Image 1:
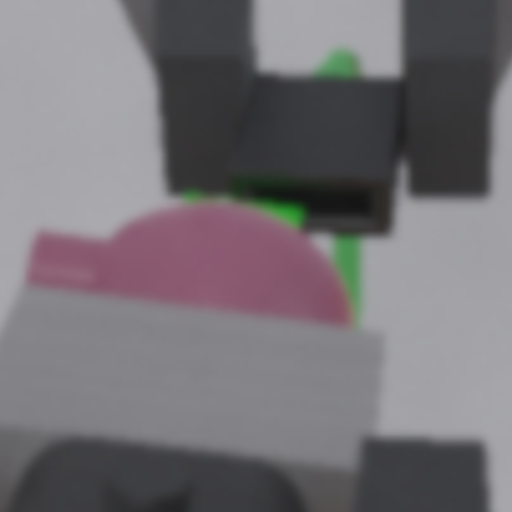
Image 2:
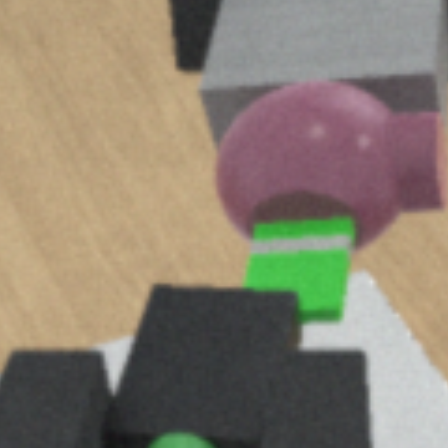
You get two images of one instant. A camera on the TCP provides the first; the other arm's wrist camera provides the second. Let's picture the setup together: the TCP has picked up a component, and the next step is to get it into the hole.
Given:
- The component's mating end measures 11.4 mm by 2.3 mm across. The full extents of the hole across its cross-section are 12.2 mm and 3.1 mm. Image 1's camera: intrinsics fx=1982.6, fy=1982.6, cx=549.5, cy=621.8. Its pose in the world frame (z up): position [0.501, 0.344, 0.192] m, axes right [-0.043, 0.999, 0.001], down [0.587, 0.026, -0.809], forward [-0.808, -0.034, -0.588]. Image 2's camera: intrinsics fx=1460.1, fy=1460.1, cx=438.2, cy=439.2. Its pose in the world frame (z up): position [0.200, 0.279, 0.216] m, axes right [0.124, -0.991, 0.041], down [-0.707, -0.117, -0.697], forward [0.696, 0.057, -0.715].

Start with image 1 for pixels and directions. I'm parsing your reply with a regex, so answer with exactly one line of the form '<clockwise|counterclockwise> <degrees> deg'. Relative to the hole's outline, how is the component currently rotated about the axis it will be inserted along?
clockwise 7 deg
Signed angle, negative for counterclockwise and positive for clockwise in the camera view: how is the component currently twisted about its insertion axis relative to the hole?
7°
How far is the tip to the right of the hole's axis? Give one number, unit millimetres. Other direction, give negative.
-6
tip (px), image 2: [290, 317]
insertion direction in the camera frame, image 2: [-0.07, 0.68, -0.73]
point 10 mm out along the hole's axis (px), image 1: [301, 253]
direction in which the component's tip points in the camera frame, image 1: [-0.03, -0.54, 0.84]
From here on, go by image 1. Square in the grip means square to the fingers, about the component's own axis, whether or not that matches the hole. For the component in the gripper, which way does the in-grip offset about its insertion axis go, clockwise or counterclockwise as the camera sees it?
clockwise
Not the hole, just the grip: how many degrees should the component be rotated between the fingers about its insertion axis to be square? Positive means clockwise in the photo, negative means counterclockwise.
-7°
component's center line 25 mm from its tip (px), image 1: [215, 316]
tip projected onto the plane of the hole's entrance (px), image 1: [243, 211]
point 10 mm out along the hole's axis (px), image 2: [244, 256]
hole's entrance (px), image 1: [311, 205]
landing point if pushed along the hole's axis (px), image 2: [289, 319]
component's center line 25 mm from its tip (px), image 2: [314, 174]
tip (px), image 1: [243, 212]
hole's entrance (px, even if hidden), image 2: [228, 310]
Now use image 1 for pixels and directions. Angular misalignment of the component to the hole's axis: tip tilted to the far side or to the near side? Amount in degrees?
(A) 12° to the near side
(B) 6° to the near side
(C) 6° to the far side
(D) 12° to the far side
C
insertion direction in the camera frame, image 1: [0.00, -0.62, 0.79]
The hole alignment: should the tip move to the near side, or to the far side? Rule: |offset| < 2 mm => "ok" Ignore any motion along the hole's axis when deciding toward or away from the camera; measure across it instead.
near side
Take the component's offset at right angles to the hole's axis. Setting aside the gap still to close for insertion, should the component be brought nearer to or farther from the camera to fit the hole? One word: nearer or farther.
nearer
